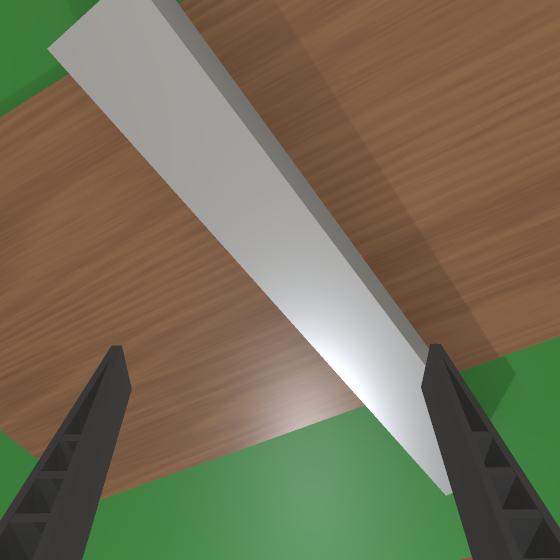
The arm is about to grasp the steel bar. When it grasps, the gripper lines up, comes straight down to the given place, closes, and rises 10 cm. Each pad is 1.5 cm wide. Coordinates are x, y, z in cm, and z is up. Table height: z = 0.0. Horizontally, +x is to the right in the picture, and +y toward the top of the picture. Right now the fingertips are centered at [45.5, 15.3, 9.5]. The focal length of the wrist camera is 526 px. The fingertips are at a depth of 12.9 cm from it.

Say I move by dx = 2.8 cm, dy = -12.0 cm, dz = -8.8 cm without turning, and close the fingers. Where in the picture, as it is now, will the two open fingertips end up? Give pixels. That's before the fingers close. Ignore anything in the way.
[260, 416] and [402, 415]

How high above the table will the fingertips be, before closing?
0.7 cm

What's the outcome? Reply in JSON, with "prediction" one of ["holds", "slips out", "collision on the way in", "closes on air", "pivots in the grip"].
{"prediction": "collision on the way in"}

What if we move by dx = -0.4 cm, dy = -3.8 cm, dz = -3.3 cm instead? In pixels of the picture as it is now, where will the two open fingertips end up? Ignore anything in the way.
[156, 381] and [372, 380]

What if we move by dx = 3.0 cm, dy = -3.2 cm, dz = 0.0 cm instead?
[252, 451] and [513, 449]

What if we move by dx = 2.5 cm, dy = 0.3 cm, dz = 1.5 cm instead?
[225, 404] and [559, 402]

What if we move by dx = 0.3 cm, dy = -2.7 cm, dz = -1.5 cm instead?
[165, 400] and [410, 398]

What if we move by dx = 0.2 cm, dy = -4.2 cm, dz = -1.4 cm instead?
[165, 433] and [399, 431]

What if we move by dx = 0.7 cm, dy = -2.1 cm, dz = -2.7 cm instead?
[182, 357] and [417, 355]
